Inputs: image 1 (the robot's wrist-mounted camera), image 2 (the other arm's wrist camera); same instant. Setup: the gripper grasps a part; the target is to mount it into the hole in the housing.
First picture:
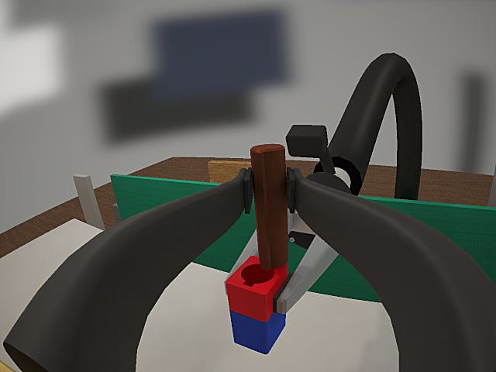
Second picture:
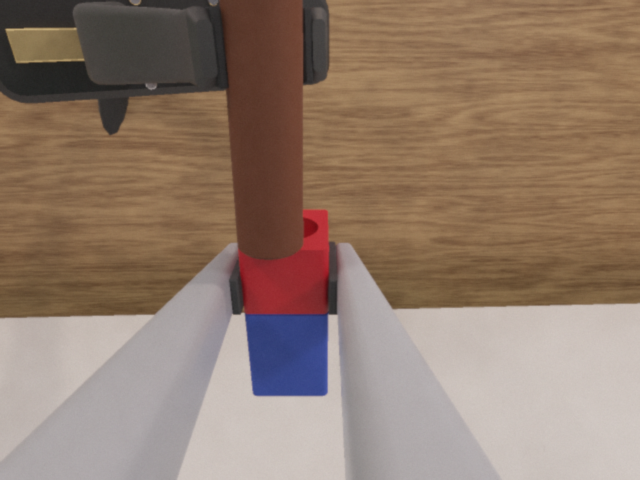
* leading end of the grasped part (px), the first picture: (273, 260)
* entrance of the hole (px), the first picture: (257, 273)
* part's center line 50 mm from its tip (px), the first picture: (269, 181)
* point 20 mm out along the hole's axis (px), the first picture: (256, 243)
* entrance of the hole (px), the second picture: (287, 227)
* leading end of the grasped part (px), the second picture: (270, 247)
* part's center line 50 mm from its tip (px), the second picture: (263, 43)
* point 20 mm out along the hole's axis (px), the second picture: (284, 162)
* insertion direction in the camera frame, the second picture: [0.00, 0.90, 0.43]
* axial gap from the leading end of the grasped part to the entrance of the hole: 0.4 mm
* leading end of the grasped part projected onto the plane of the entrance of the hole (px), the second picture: (270, 248)
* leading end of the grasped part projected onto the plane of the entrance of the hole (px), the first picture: (273, 261)
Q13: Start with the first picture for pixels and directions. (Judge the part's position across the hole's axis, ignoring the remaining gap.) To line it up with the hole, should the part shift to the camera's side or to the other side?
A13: the camera's side
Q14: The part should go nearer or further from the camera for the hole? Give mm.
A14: Nearer, 11.5 mm.
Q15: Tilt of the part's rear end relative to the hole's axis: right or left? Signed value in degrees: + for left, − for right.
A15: +2
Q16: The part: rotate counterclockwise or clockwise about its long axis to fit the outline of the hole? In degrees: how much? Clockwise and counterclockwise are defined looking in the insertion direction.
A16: counterclockwise, 1 deg
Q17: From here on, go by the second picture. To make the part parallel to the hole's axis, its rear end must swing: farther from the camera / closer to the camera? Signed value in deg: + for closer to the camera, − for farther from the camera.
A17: +1
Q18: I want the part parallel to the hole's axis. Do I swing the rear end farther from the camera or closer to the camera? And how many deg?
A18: closer, 1 deg
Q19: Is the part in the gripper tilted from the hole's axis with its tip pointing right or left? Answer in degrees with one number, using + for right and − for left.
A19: -1
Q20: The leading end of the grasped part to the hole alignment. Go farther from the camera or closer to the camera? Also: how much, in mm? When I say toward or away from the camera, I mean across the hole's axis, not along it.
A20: farther, 14.1 mm
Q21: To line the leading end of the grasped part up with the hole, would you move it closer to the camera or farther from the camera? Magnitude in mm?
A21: farther, 14.1 mm
